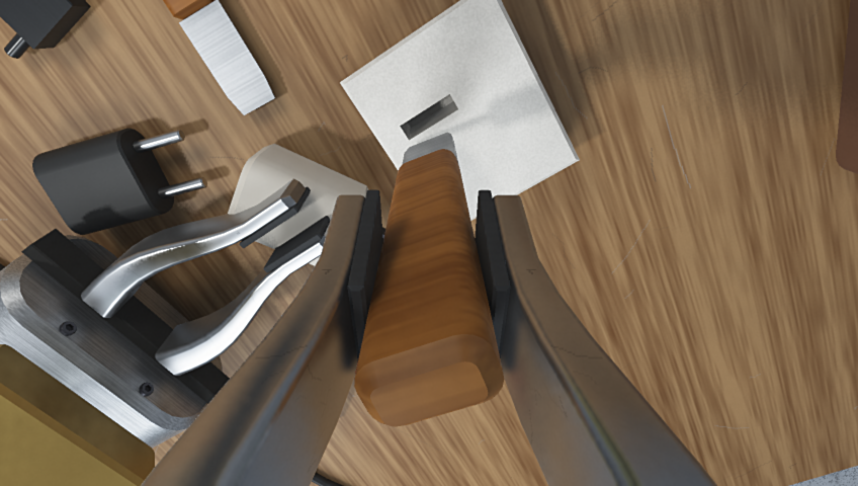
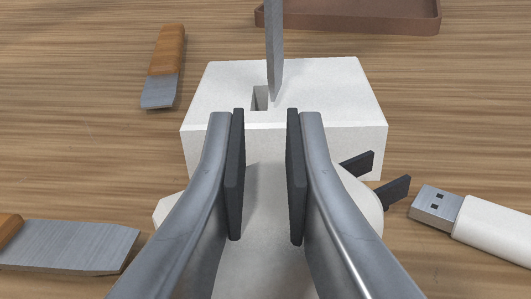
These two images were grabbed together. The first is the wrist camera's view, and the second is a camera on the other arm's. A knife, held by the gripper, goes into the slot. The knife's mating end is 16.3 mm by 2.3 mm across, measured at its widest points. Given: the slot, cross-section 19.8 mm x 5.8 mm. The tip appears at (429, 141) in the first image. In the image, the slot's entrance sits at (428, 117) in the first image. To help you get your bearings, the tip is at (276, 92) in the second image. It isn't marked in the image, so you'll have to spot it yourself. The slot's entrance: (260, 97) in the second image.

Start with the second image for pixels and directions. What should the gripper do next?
Turn the knife 10° counterclockwise, as seen from its rear end. Move the knife 5.9 mm left and 4.0 mm away from the camera. Then slide it straight in.
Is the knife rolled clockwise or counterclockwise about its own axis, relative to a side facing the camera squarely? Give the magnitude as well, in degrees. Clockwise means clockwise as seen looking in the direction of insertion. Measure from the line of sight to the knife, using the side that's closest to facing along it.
Clockwise, 12°
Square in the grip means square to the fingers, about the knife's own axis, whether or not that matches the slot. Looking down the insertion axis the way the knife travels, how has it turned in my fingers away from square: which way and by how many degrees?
Counterclockwise, 21 degrees
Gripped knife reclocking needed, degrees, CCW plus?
-21°
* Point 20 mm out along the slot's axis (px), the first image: (428, 130)
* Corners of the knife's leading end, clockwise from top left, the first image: (409, 146), (447, 132), (448, 135), (410, 150)
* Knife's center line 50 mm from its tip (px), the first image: (429, 188)
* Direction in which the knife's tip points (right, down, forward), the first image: [0.00, -0.42, 0.91]
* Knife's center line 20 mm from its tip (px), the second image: (274, 33)
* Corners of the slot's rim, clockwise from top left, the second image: (253, 85), (269, 85), (267, 110), (249, 111)
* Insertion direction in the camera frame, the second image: [0.05, 0.82, 0.57]
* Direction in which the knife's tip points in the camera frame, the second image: [0.05, 0.82, 0.57]
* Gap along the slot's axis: 3.5 mm
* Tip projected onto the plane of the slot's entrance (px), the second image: (277, 101)
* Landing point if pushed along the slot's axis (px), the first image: (429, 138)
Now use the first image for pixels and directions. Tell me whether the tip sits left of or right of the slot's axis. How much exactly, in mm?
0.0 mm
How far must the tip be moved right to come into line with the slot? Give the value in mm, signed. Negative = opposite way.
0.0
